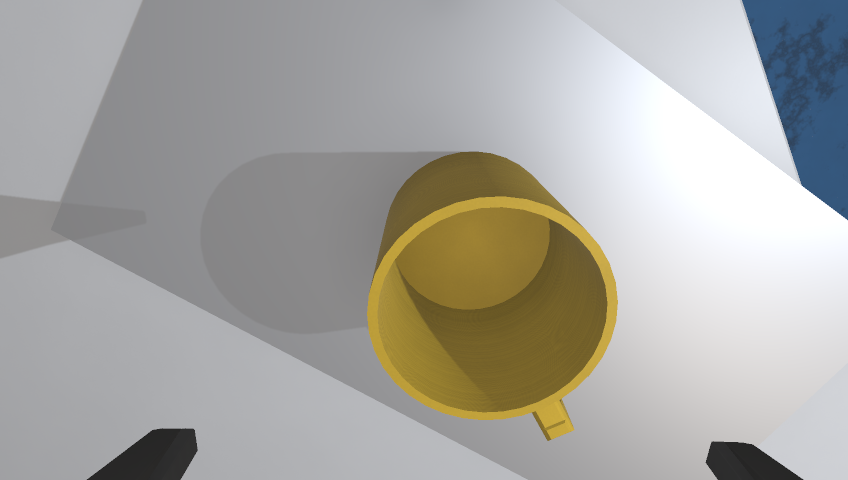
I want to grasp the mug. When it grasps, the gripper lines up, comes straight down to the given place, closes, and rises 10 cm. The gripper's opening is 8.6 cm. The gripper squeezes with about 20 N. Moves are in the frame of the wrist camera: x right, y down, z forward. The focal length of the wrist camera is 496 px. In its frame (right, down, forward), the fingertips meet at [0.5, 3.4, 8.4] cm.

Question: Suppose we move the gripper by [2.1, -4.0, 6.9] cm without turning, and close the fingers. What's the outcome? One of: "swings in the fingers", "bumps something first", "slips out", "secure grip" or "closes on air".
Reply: closes on air

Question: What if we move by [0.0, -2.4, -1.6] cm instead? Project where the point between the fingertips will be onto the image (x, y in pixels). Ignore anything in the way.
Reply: [459, 319]
